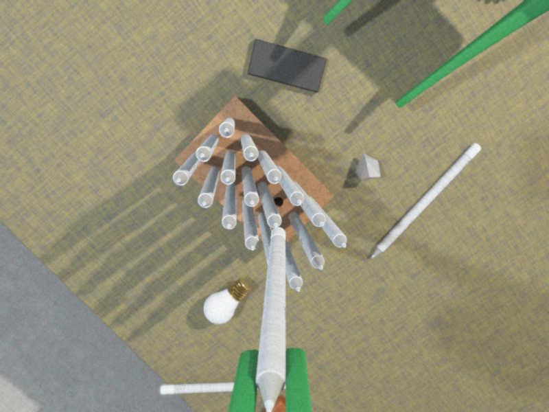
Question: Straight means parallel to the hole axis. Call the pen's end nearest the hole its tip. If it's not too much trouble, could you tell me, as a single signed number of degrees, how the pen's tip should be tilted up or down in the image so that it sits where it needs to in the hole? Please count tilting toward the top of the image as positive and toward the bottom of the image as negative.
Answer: -2°

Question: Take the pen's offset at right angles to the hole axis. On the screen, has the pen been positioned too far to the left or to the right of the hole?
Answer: It has been positioned too far to the left.

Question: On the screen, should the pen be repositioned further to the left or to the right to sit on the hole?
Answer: It should be repositioned further to the right.

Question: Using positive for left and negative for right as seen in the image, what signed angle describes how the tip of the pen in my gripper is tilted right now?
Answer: -7°

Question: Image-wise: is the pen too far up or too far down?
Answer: Too far up

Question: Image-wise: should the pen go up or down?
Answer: Down

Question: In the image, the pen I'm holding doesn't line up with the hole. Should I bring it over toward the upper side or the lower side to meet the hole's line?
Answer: lower
